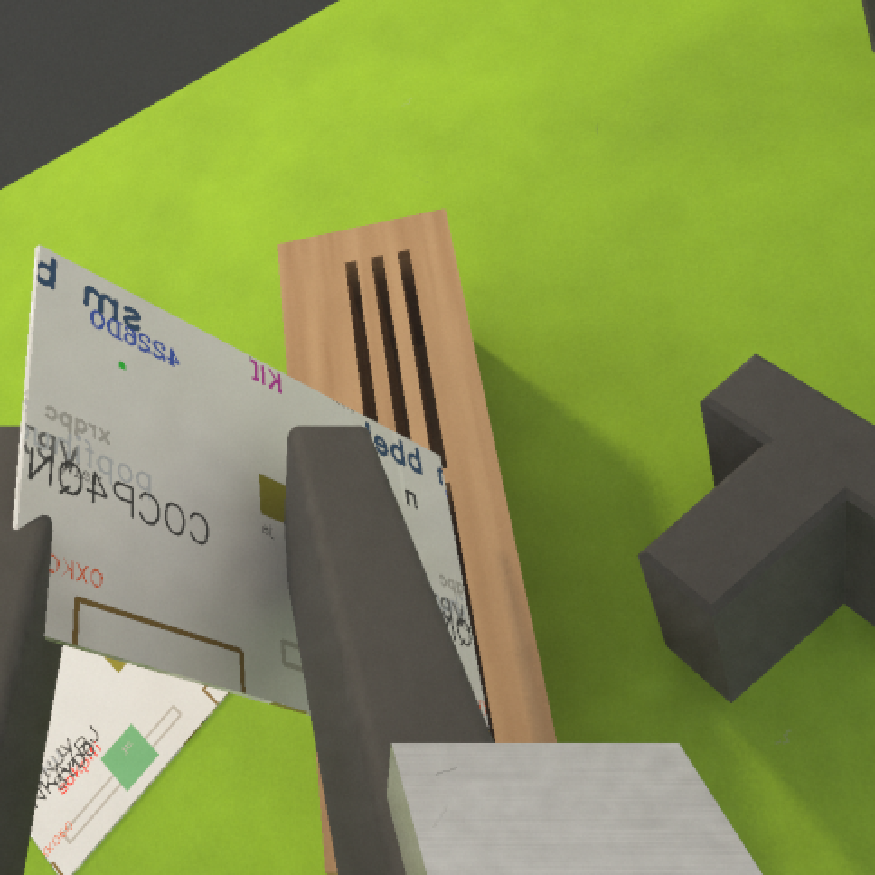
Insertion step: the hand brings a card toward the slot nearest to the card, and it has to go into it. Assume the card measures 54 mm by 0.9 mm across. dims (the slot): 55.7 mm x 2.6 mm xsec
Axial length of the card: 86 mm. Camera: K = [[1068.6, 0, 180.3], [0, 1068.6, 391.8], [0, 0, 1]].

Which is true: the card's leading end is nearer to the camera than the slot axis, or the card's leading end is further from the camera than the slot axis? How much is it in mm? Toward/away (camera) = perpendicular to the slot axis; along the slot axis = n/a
0.5 mm further

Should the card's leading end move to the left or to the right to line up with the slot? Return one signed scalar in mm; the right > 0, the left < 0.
-0.4

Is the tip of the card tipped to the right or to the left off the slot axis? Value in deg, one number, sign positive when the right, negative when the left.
+32

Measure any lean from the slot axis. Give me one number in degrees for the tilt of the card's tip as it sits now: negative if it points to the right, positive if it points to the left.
-32°

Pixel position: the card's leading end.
(463,598)

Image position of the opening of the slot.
(466,623)

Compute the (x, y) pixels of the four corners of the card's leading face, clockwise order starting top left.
(437,464), (441,462), (495,756), (490,758)

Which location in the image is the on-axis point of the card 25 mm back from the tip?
(362,555)

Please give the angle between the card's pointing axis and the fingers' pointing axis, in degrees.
68

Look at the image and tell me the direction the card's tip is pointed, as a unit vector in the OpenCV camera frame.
[0.76, 0.36, 0.54]

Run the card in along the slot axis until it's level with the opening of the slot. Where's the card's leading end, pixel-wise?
(468,620)
